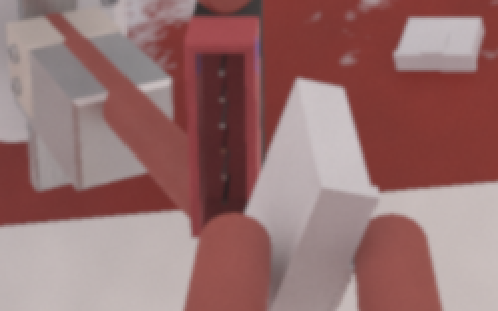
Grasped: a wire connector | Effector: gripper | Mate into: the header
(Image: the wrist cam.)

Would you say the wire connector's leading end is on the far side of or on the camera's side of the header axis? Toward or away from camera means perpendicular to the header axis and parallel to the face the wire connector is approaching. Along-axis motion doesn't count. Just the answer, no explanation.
Camera's side

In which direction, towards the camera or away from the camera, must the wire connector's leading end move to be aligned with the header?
Away

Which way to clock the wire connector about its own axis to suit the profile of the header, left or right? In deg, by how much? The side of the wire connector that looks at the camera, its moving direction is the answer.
Left, 18°

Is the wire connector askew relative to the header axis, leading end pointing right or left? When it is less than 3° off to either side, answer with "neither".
Left

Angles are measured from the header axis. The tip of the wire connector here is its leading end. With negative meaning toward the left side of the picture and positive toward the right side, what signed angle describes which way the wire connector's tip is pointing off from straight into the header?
-9°

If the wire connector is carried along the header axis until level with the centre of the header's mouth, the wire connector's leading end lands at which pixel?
(288, 139)

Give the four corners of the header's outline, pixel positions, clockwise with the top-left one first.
(194, 53), (244, 53), (248, 230), (200, 230)

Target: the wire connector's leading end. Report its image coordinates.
(287, 163)

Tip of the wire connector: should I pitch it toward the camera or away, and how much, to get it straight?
Away, 9°

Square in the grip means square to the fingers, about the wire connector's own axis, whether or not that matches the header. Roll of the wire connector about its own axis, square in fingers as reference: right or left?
Right

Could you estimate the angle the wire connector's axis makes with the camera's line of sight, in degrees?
39°
